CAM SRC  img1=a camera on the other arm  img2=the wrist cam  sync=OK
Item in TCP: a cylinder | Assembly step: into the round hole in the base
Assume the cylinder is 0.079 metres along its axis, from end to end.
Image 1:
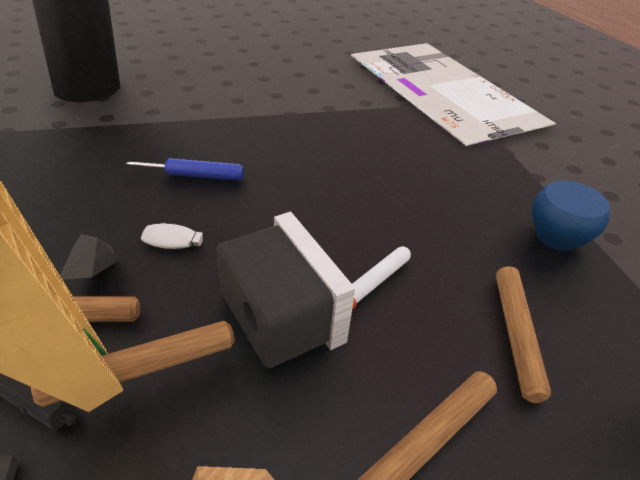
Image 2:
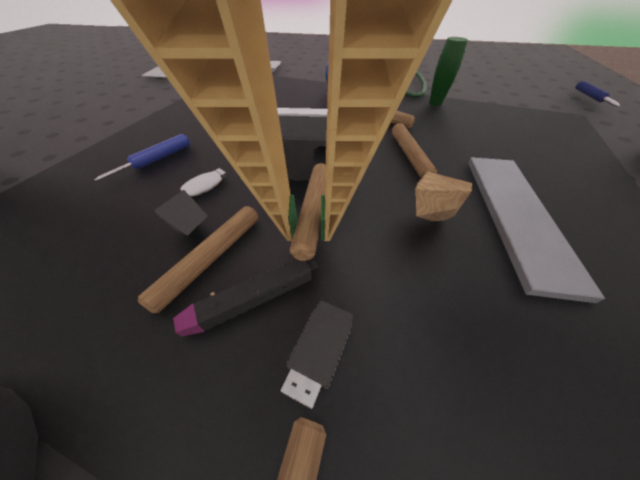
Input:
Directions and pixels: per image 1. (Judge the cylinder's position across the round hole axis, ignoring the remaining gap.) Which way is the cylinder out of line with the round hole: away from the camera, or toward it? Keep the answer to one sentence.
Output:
It is out of line away from the camera.
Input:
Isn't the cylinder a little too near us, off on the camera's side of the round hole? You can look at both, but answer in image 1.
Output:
No
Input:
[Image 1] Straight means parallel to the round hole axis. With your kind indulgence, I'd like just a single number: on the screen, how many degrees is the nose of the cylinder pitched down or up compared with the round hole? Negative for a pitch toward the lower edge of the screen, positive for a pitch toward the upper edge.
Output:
-6°
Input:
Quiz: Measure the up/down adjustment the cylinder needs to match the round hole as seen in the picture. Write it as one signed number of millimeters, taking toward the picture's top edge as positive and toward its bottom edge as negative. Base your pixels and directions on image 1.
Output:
+3 mm
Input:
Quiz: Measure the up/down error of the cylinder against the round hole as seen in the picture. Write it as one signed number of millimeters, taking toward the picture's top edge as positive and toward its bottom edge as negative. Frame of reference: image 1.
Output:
-3 mm
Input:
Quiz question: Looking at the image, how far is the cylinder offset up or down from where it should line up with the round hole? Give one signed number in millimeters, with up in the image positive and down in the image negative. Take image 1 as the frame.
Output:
-3 mm
